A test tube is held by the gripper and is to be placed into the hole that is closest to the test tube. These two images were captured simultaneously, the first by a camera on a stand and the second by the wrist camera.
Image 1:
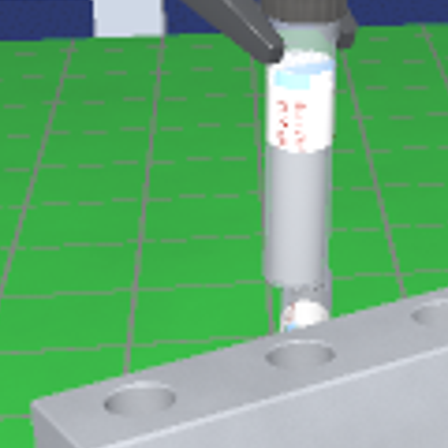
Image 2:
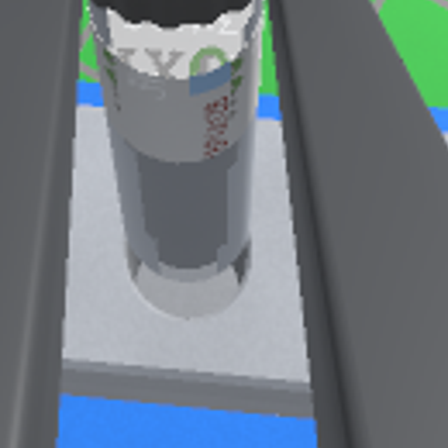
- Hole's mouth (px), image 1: (300, 354)
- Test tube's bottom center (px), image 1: (295, 278)
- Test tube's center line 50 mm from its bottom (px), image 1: (301, 91)
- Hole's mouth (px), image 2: (186, 248)
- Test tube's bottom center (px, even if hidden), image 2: (186, 215)
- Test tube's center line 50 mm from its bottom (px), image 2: (177, 29)
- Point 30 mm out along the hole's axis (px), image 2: (185, 197)
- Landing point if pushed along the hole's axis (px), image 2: (186, 249)
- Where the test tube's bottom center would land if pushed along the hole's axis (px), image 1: (300, 354)

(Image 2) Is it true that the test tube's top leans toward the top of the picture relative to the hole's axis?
Yes

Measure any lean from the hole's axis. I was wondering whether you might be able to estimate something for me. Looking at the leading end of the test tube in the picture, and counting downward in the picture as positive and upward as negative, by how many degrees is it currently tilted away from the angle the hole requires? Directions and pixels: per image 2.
+7°
